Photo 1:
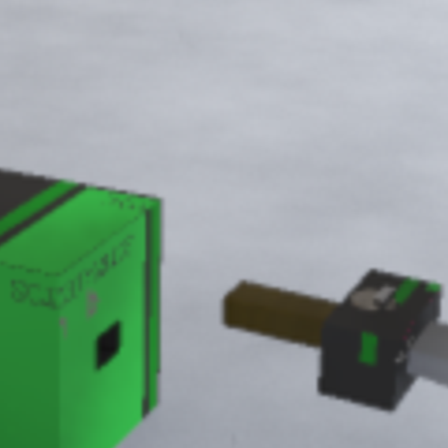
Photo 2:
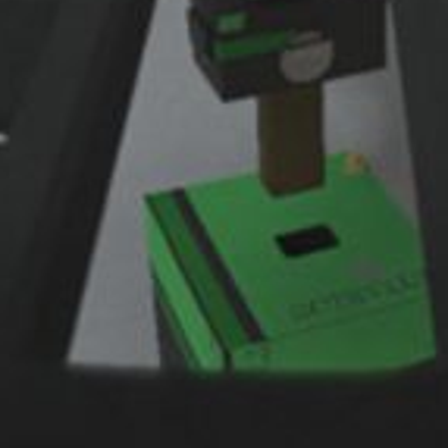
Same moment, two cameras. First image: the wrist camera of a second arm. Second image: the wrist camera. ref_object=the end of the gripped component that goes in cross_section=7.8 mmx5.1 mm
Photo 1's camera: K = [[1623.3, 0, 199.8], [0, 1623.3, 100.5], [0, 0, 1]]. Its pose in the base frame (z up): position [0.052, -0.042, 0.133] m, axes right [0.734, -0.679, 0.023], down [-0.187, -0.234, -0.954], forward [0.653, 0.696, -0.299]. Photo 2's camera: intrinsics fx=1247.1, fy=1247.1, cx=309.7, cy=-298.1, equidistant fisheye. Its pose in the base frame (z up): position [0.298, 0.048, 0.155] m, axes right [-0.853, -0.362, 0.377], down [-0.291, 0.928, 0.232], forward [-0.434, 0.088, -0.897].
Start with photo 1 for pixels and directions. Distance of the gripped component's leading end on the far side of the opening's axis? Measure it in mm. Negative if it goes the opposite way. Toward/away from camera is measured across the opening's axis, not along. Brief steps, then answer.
Photo 1: leading end at [231, 302], opening at [108, 345]
Photo 2: leading end at [292, 183], opening at [307, 241]
Let g be the gap along the axis, d the offset away from photo 1's camera, and s the offset downward in photo 1
s ≈ -10.4 mm
In photo 1 it looks 17.1 mm out along the axis: 0.91 g + 0.41 d + 0.01 s = 17.1
In photo 2 it looks -1.9 mm across the axis (right is positive): -1.0 d + 0.1 s = -1.9
Solving: g = 18.5 mm, d = 0.9 mm
Final answer: 0.9
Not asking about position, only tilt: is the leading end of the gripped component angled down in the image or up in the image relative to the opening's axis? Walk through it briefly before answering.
Leading end at [231, 302]
30 mm back along its center line: [418, 346]
If it were straight, that would be at [419, 341]
The difference has a component of 5.6 px down in the image
At about 6.84 px/mm, that's 5.6 / 6.84 = 0.8 mm
Its tail end leans asin(0.8 / 30) = 2° that way, so its leading end points up in the image
Final answer: Up
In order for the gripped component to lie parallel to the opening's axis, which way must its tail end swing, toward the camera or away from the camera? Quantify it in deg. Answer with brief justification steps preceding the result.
If it were straight, the gripped component would be seen about 70° from end-on
It's seen about 71° from end-on
Its tail end leans 71 - 70 = 1° away from the camera, so its leading end points toward the camera
Final answer: Toward, 1°
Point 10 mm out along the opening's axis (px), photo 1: [165, 357]
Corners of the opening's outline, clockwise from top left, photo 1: [95, 338], [120, 316], [120, 351], [95, 374]
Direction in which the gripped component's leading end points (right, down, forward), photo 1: [-0.91, -0.17, 0.37]
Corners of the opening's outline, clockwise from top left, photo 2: [271, 236], [326, 222], [343, 245], [286, 260]
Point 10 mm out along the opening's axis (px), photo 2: [306, 188]
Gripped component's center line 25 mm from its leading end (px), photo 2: [288, 19]
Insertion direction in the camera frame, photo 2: [0.01, 0.97, 0.25]
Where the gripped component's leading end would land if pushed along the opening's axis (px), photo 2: [293, 286]
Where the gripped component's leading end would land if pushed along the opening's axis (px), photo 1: [124, 280]
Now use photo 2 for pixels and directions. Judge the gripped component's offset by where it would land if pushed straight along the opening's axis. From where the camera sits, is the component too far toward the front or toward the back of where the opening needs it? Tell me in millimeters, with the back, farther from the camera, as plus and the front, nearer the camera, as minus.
-10.2 mm
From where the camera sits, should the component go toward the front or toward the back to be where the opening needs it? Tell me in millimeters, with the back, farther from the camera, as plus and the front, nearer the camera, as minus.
+10.2 mm
